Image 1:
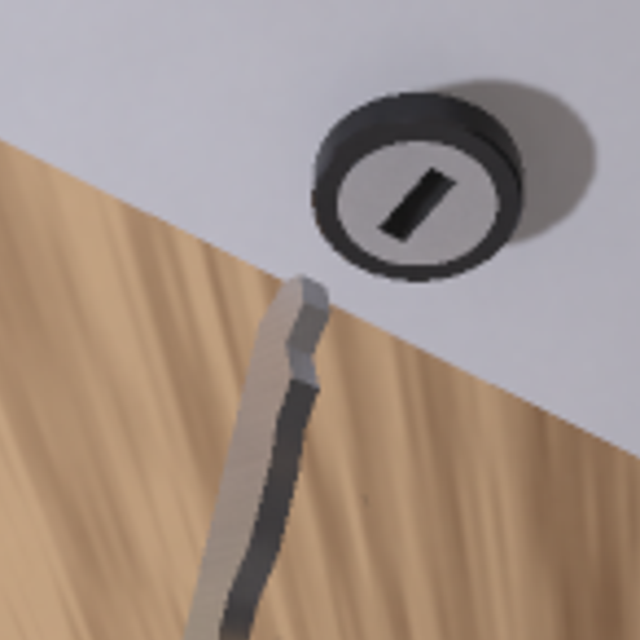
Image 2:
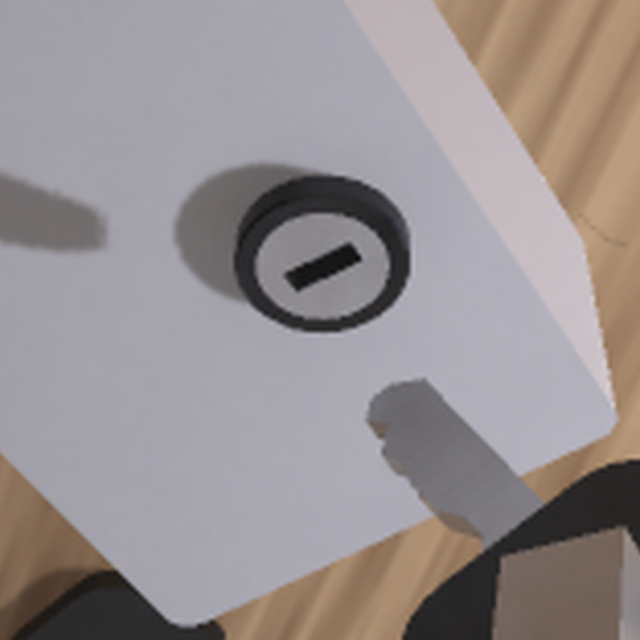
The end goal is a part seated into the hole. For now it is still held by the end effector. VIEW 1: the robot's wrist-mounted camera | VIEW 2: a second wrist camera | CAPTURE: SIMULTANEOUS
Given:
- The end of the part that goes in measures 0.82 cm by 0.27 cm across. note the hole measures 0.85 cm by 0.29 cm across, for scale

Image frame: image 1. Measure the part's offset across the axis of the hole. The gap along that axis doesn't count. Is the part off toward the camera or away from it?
toward

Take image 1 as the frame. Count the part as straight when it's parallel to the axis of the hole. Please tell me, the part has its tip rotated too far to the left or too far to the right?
Too far to the right.

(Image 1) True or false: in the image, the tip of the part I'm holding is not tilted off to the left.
True

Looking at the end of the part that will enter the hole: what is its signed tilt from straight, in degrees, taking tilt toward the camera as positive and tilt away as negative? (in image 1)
23.1°

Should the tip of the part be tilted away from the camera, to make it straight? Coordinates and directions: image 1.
Yes

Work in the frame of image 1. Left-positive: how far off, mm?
9 mm

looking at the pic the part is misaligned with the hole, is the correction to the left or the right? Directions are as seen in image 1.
to the right

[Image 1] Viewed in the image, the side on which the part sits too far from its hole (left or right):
Left
